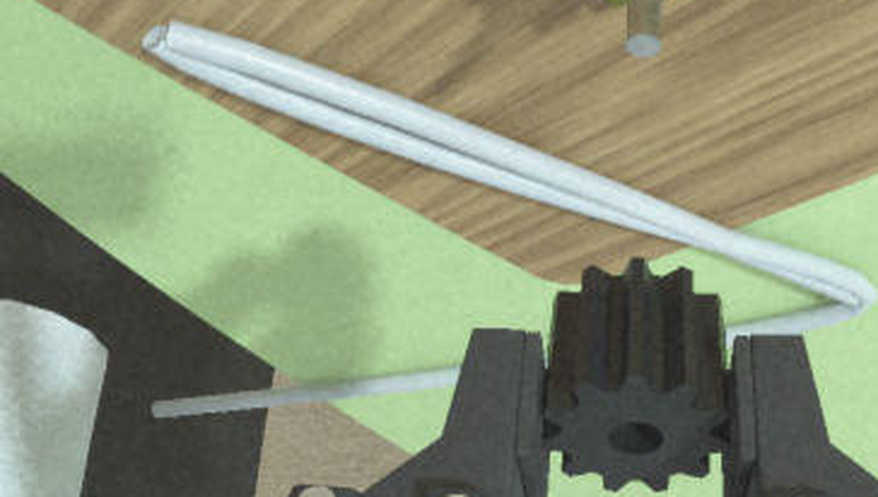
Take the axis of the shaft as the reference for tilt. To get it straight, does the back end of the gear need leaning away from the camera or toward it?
Away from the camera

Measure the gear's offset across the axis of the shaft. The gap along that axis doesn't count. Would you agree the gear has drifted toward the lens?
No
